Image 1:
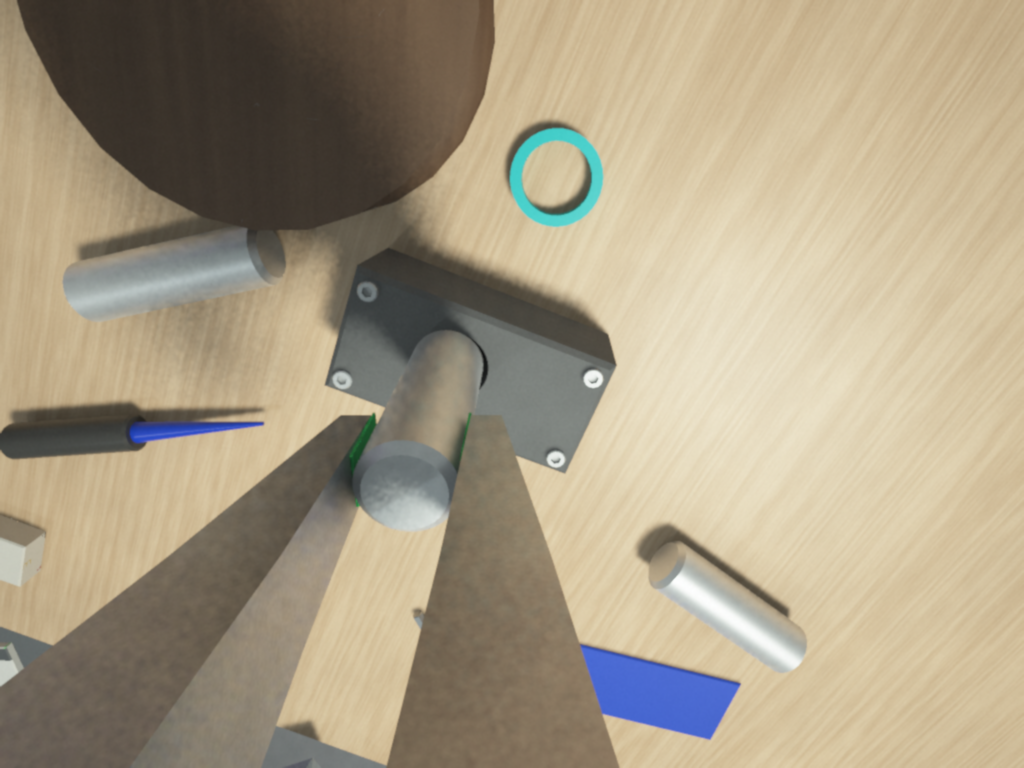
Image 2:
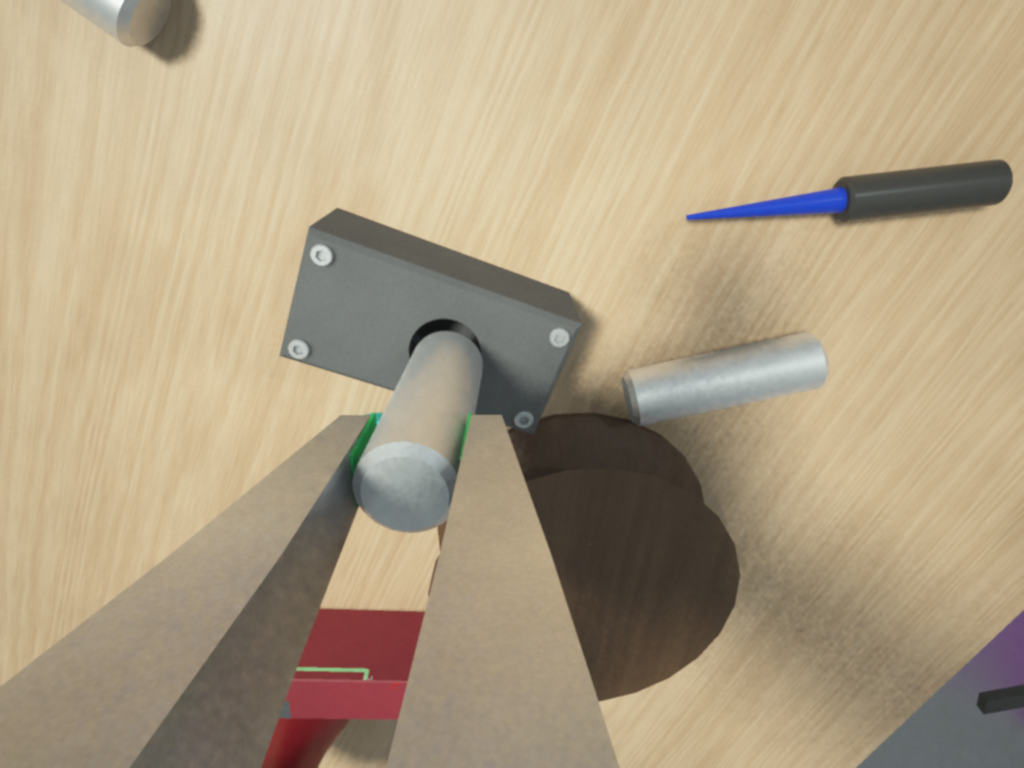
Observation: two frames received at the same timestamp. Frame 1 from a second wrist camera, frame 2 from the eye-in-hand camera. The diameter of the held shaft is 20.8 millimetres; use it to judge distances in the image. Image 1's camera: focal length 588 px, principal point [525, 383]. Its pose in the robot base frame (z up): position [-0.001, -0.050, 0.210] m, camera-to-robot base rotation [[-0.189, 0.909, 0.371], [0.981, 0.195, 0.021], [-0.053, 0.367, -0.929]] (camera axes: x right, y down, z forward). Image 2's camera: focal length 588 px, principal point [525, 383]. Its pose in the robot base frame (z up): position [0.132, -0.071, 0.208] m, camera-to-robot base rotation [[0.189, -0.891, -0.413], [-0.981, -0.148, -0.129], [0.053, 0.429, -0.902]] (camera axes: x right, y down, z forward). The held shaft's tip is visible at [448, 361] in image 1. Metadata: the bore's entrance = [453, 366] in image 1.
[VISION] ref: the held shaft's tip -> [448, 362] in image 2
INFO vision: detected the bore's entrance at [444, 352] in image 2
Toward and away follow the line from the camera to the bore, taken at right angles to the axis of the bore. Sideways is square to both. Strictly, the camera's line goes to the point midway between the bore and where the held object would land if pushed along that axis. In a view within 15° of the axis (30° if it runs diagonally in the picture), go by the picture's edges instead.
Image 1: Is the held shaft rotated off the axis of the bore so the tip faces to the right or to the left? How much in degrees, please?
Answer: 4° left

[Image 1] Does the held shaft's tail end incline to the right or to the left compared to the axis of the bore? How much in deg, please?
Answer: 4° right

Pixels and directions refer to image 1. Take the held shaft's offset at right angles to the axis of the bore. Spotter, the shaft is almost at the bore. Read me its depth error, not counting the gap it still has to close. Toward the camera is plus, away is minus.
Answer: +2 mm

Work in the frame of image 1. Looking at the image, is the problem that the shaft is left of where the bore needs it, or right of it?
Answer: It's left of it.
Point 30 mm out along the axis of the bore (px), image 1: [433, 406]
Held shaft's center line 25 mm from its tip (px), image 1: [436, 396]
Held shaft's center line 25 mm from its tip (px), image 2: [436, 397]
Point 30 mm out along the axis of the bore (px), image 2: [436, 398]
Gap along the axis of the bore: 2 mm
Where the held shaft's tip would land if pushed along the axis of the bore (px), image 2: [448, 359]
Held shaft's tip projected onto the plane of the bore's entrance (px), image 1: [449, 359]

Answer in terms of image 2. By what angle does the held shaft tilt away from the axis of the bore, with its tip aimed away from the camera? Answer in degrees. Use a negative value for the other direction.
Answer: 1
